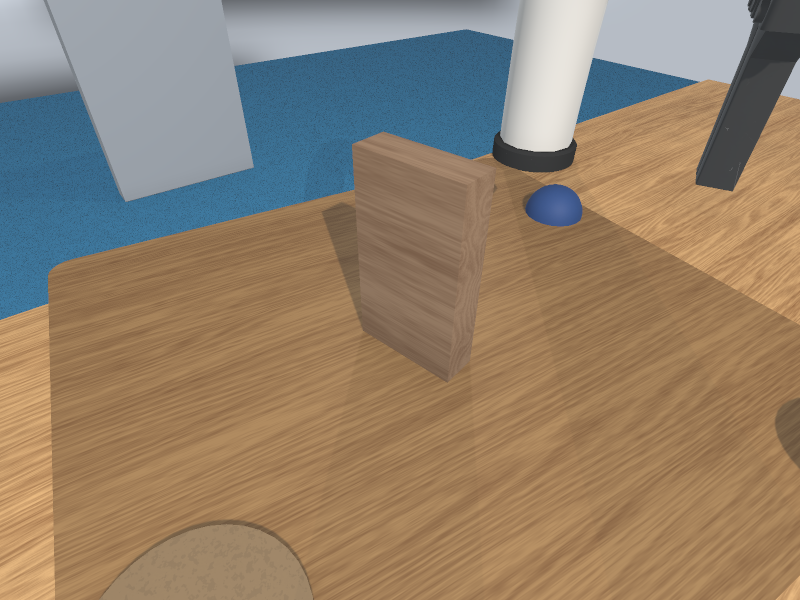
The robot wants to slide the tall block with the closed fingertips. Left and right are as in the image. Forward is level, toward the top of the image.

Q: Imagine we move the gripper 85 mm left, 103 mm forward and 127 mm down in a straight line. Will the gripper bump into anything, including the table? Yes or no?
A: Yes
